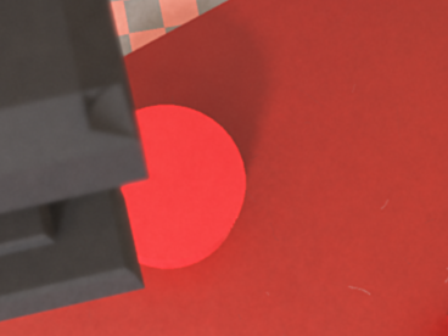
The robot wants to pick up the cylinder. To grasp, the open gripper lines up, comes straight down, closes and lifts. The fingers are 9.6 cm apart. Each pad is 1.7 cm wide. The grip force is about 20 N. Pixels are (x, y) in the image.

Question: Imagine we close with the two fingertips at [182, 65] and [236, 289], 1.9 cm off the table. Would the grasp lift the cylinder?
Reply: Yes
